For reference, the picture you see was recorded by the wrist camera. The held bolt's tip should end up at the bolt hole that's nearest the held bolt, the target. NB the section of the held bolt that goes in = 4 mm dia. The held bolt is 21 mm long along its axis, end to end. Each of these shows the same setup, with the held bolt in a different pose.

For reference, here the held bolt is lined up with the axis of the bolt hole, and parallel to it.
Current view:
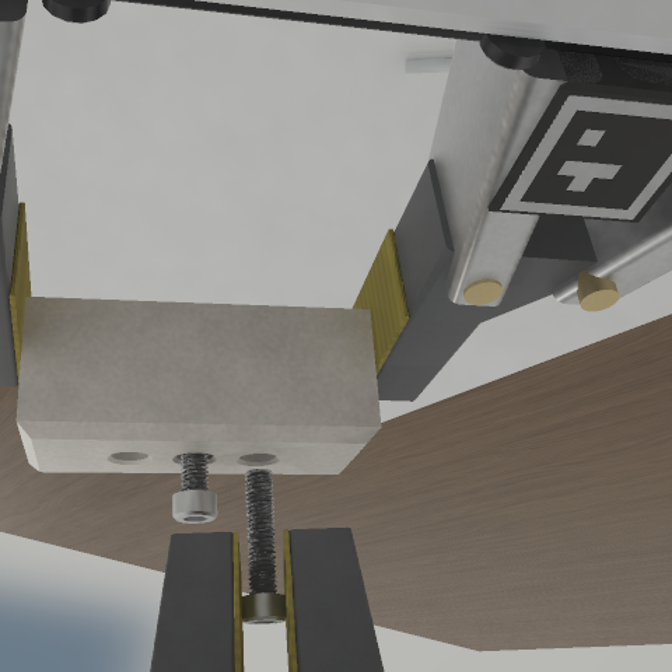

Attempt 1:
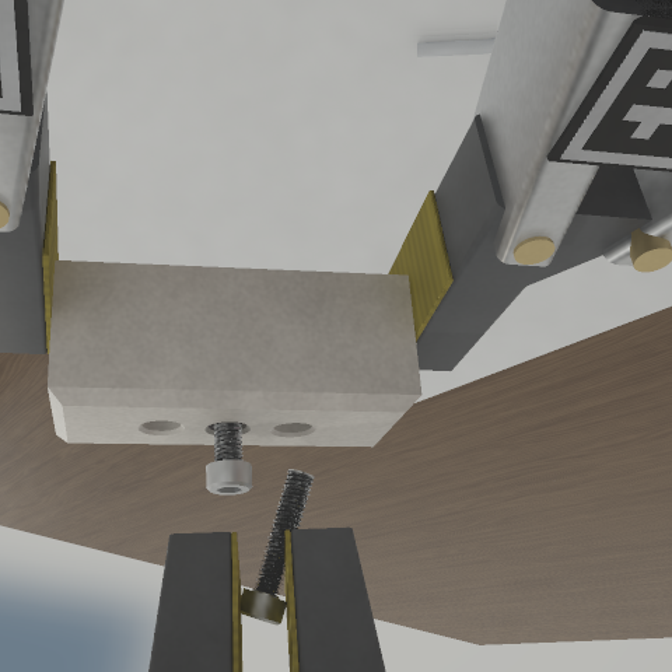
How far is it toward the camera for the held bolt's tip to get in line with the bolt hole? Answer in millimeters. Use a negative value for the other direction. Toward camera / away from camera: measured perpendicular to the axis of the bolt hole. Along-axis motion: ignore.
+3.4
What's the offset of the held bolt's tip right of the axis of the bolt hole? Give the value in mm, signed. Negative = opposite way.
+0.9
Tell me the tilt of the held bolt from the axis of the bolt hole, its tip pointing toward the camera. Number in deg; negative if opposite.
+6
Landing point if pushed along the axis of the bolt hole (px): (299, 437)
